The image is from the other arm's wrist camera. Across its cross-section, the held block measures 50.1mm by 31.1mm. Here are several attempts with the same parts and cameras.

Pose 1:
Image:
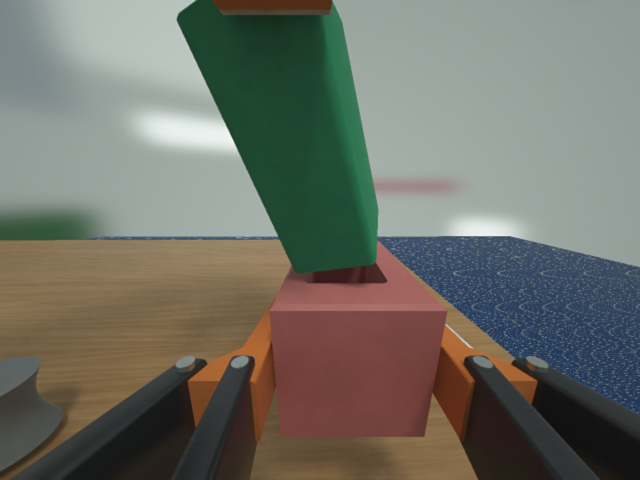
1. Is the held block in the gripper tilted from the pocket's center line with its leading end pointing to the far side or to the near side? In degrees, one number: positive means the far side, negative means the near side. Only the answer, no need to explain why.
15
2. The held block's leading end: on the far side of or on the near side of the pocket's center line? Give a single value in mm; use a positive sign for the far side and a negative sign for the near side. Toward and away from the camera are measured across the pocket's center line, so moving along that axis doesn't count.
-5.1
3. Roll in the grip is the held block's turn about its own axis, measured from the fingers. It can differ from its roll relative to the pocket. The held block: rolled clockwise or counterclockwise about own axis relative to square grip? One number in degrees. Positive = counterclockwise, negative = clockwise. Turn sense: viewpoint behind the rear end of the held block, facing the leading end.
-17
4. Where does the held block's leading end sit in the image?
(342, 236)
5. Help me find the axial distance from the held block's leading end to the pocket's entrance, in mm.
13.5

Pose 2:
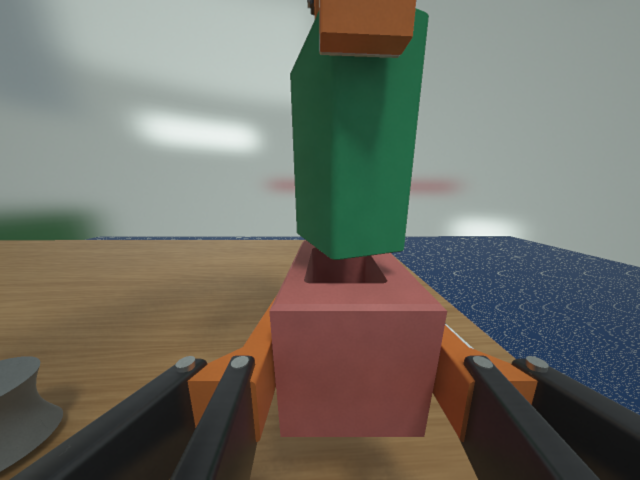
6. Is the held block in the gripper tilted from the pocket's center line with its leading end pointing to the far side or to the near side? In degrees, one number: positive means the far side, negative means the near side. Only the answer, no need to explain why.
0
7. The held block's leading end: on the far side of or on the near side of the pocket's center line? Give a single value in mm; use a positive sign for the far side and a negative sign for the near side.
-2.6
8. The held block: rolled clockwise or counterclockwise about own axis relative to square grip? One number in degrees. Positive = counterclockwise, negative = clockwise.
18
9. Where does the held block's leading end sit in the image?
(341, 240)
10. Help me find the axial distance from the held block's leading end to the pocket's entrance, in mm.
10.9

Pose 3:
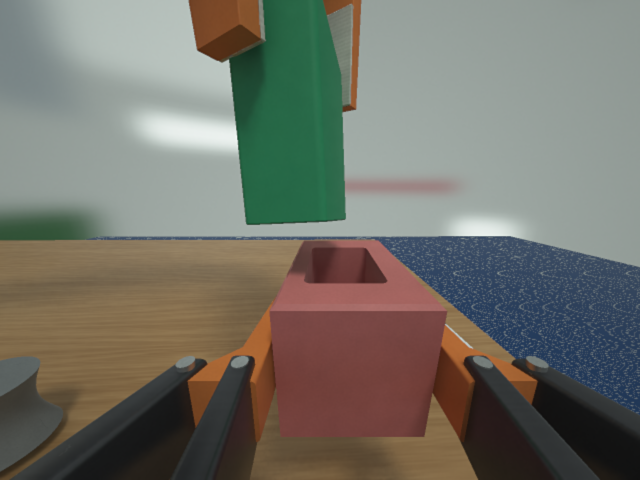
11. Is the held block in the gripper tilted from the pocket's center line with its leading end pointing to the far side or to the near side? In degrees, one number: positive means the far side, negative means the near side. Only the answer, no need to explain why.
-8
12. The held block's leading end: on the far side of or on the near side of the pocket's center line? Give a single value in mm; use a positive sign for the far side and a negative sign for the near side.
-0.1
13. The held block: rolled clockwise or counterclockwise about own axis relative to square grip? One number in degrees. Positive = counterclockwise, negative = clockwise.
19
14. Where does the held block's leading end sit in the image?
(305, 222)
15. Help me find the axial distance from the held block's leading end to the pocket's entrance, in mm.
19.2

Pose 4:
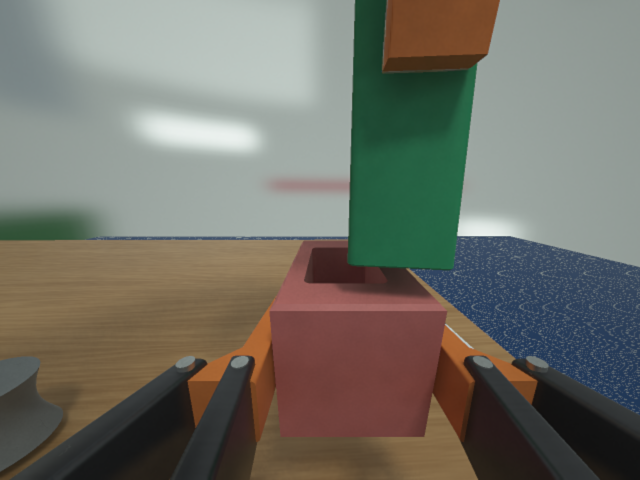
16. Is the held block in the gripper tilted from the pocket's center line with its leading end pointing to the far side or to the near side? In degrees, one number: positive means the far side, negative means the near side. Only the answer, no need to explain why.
-7
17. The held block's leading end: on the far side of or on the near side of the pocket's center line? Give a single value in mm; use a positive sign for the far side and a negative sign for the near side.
-11.7
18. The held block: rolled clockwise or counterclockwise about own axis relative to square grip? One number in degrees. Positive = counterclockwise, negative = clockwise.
-5
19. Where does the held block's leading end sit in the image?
(388, 253)
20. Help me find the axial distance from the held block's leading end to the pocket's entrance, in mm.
8.4

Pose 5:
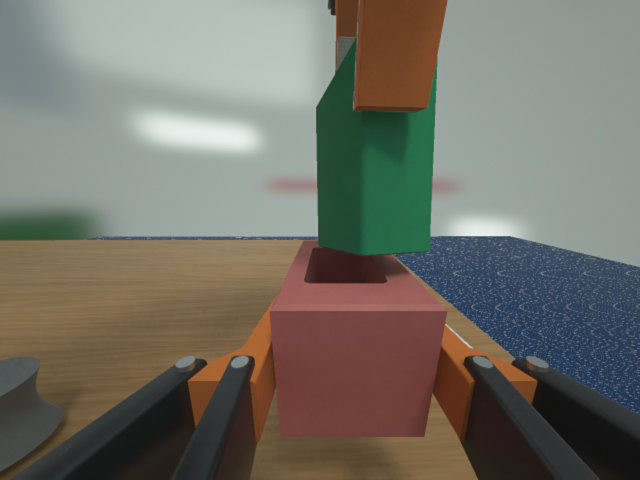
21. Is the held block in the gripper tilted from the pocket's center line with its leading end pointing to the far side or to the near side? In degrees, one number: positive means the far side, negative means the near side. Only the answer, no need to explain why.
-10
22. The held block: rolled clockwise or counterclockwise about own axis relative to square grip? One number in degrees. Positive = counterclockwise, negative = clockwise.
17
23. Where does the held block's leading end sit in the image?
(364, 248)
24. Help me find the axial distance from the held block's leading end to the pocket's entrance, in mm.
6.8

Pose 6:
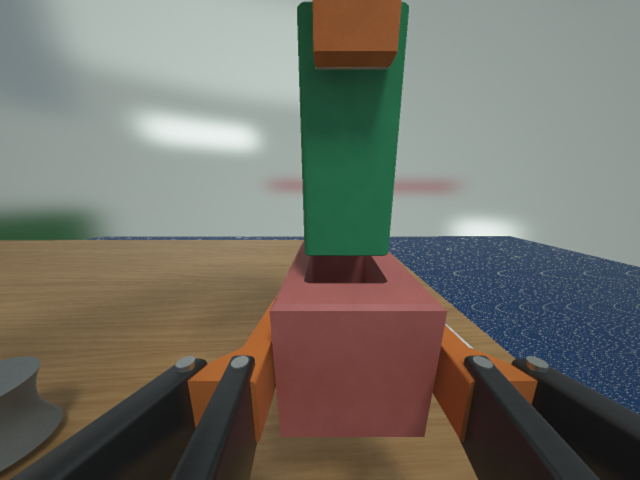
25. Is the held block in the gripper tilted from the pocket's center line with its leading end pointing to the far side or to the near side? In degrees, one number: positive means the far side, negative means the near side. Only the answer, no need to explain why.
0
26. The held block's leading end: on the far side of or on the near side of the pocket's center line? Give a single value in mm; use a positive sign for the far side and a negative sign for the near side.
0.0
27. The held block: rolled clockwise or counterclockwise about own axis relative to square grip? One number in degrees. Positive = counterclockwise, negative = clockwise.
0
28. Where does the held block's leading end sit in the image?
(342, 240)
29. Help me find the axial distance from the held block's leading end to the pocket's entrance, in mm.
10.5

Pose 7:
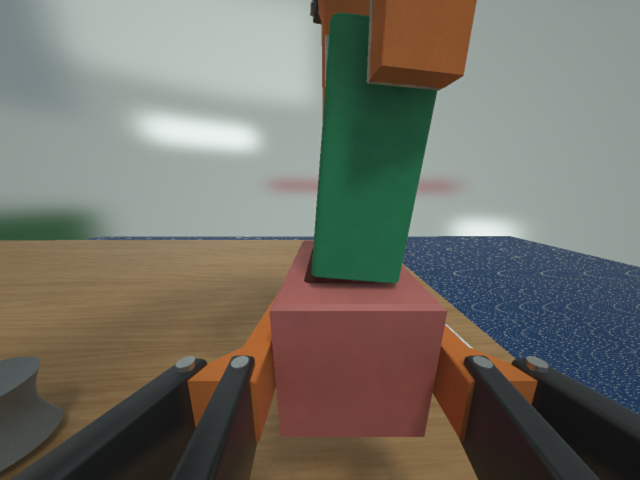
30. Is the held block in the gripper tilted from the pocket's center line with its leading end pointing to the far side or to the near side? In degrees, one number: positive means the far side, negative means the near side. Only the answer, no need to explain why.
0
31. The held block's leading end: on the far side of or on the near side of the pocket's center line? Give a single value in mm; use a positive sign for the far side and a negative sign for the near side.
-5.9
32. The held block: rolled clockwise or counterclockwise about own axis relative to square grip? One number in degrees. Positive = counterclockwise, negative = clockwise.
-11
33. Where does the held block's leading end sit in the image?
(348, 258)
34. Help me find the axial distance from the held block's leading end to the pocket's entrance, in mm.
3.5

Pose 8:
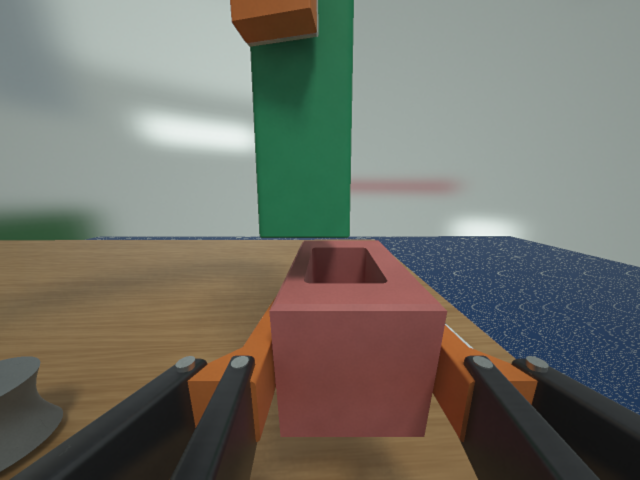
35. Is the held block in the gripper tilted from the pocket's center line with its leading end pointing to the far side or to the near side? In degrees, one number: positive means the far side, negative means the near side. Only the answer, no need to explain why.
-8
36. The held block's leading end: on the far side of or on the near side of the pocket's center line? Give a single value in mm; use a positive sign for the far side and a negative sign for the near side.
-4.1
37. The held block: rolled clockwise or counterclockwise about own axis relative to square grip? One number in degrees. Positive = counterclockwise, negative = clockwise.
11
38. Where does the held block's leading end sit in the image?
(309, 233)
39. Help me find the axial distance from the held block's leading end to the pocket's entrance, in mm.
14.7
